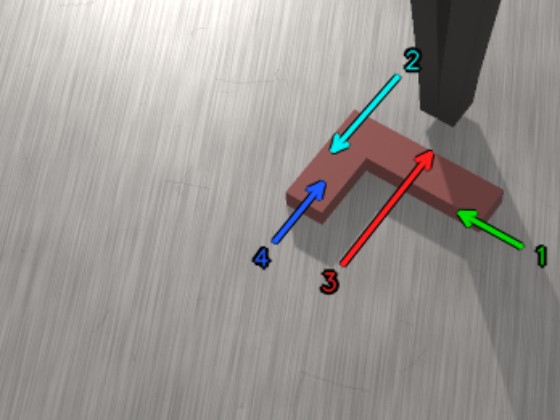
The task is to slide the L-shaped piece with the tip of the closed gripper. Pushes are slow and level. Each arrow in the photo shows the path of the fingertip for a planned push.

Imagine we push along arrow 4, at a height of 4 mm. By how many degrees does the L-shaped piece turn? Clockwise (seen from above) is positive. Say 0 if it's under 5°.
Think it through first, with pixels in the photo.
The push goes from [275, 241] to [322, 183].
In the photo, it goes mostly up.
The center of mass is at [388, 173].
The push's line passes left of the center of mass.
Pushing up, left of the center of mass, turns it clockwise.
Answer: 12
